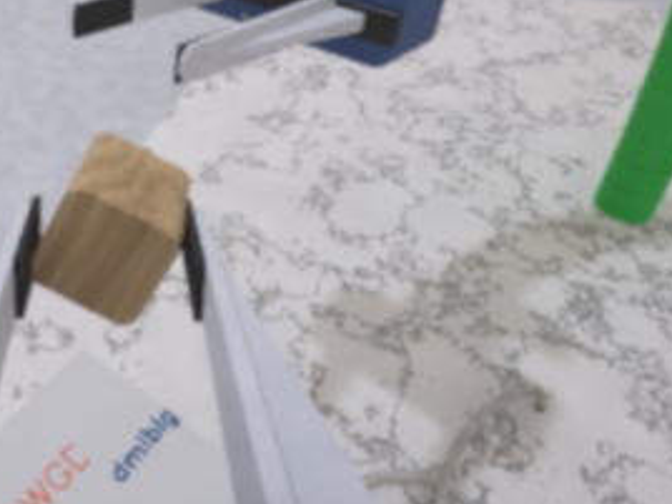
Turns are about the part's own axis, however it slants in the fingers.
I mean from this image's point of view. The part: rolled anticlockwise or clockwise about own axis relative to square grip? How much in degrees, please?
Clockwise, 25 deg

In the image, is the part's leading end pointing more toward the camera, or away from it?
Away

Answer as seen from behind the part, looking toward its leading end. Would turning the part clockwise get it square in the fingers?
No
